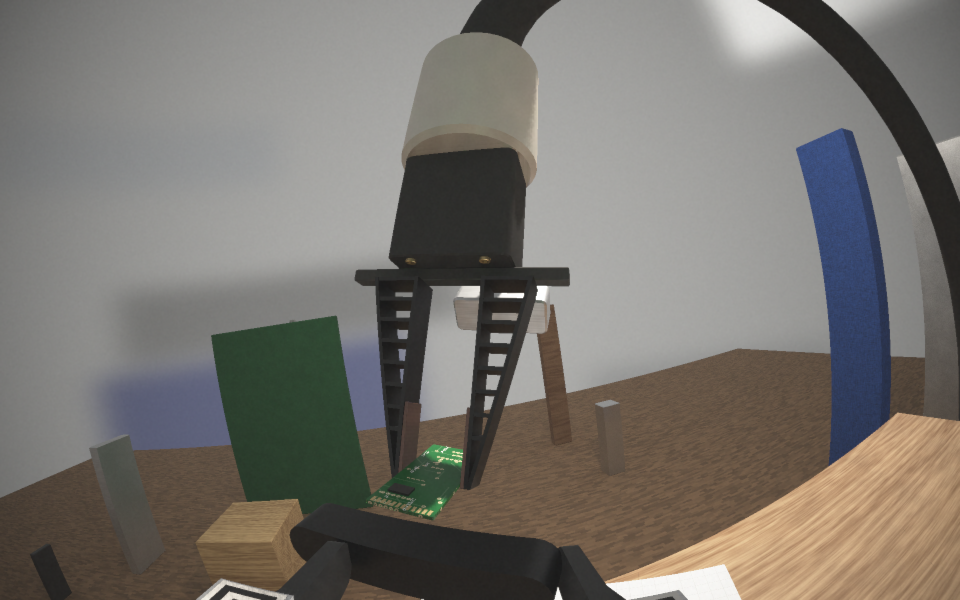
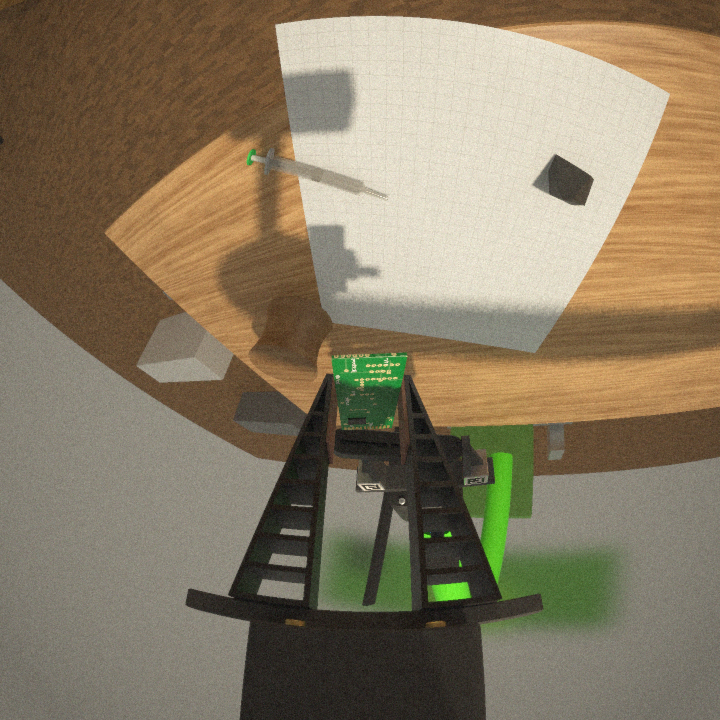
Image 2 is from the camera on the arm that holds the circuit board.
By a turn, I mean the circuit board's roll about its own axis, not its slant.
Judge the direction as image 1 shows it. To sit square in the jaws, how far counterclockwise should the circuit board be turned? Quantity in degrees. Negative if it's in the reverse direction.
4
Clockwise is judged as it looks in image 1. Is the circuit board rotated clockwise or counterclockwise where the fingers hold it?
clockwise
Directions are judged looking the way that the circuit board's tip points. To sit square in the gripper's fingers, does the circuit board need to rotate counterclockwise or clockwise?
clockwise
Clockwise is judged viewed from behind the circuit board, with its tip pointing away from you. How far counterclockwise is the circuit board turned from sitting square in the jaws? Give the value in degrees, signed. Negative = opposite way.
4
